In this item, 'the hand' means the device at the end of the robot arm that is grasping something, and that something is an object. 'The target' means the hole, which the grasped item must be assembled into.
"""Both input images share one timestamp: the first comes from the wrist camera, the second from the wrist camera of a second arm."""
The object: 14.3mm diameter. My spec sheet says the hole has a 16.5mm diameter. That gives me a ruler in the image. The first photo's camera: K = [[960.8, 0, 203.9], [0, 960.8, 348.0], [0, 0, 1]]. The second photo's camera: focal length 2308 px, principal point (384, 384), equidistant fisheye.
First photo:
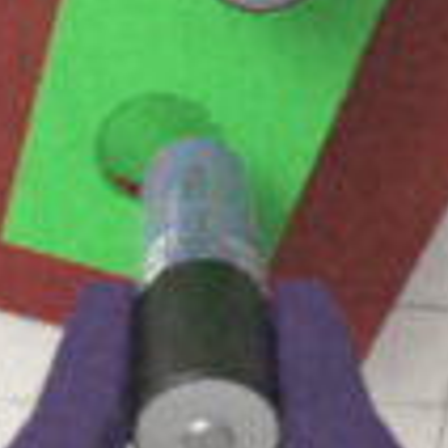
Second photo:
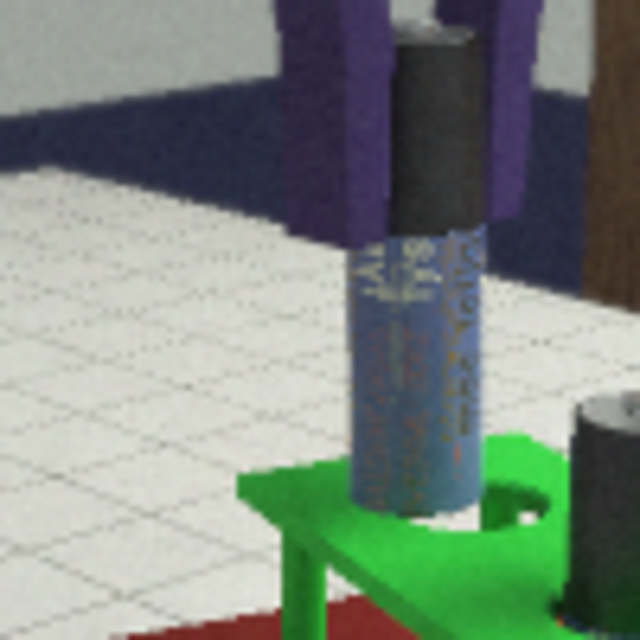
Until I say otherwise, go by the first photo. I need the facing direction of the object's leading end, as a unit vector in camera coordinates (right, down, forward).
[-0.03, -0.59, 0.81]

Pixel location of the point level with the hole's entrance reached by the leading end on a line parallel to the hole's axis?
(196, 183)

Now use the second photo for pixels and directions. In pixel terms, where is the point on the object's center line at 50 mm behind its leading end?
(414, 32)

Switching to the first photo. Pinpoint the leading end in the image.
(196, 186)

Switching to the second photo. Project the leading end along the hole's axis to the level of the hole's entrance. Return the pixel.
(415, 503)

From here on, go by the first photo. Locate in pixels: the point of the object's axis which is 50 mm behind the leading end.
(207, 435)

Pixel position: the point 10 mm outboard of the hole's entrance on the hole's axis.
(160, 191)

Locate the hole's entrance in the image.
(162, 157)

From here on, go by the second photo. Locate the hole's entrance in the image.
(469, 502)

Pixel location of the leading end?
(415, 497)

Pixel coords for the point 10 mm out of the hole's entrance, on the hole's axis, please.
(472, 413)
